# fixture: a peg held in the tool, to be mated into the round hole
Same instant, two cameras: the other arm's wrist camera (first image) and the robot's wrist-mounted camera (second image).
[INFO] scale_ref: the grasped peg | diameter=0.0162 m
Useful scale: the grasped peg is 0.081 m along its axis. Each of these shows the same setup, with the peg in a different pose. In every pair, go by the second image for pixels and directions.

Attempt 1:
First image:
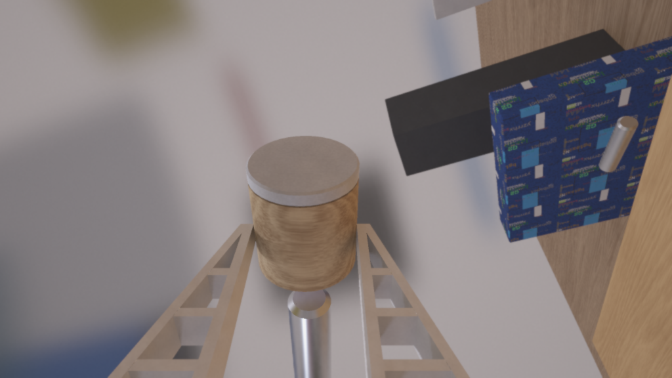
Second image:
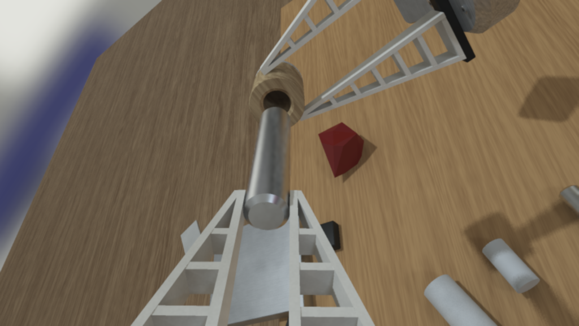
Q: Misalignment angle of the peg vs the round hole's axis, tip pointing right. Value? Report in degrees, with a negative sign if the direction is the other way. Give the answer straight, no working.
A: 0.0

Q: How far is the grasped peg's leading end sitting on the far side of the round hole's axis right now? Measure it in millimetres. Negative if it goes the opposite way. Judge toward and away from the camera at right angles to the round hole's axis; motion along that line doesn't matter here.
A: 0.0

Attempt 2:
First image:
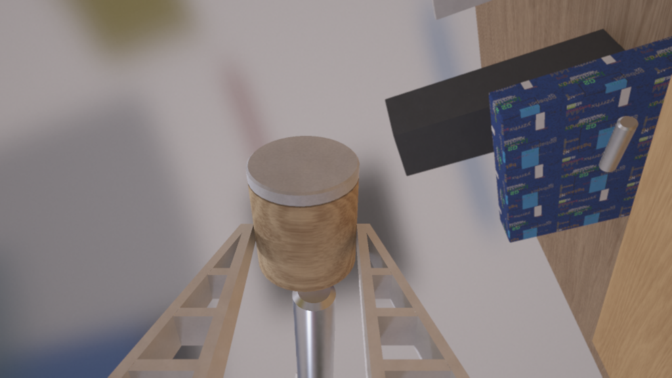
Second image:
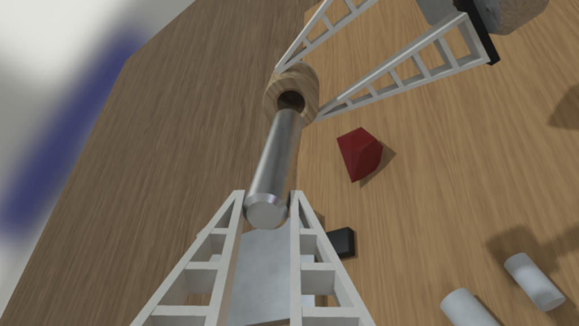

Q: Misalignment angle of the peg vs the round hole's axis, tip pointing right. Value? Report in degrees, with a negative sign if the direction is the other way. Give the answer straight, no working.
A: 1.5

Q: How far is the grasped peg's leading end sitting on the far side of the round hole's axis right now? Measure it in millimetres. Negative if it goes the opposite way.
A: 2.2

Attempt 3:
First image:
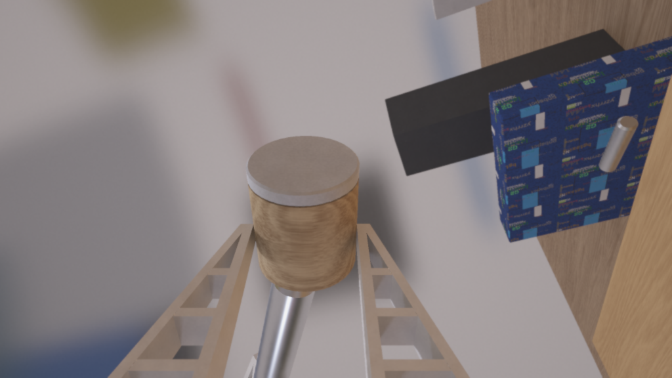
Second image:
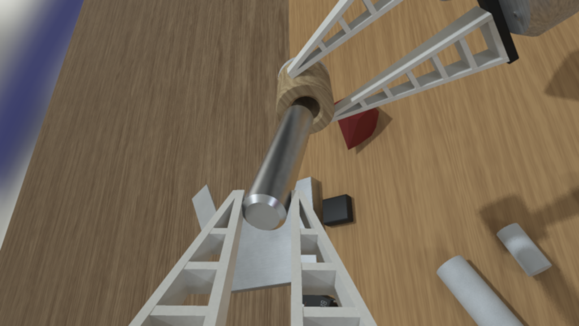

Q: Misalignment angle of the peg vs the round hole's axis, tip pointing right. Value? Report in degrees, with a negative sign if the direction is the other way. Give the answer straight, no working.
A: 9.4

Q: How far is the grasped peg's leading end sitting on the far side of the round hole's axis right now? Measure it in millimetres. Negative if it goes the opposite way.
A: -2.9

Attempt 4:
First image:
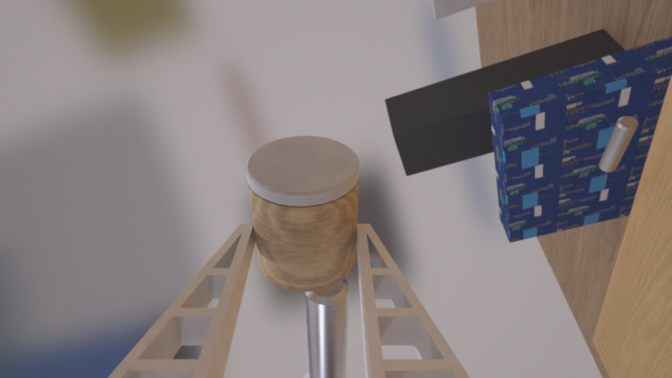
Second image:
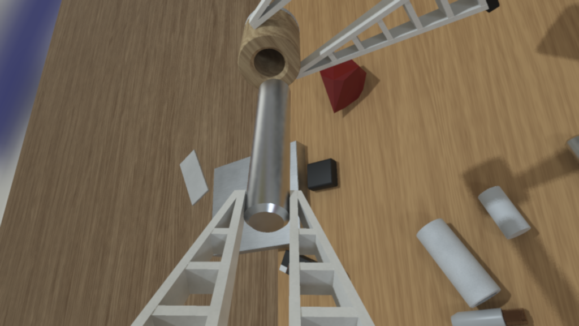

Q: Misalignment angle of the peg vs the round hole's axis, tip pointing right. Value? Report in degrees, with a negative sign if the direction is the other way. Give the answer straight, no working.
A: 0.0

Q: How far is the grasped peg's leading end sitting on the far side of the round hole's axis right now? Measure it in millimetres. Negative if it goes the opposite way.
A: 5.5

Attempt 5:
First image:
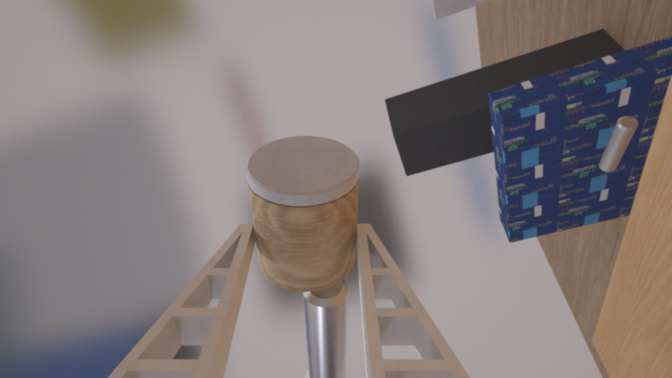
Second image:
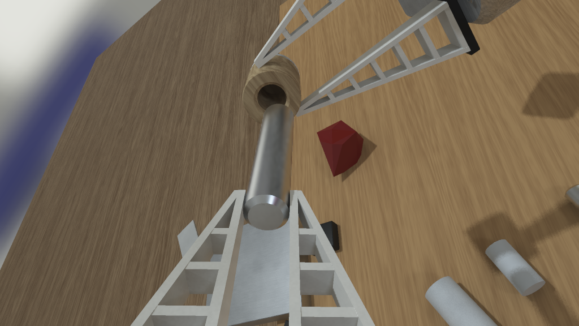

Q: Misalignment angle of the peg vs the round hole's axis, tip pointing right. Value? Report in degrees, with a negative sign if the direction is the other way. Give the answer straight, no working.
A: 1.2

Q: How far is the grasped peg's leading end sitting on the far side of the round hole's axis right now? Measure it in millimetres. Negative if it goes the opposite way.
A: 3.8
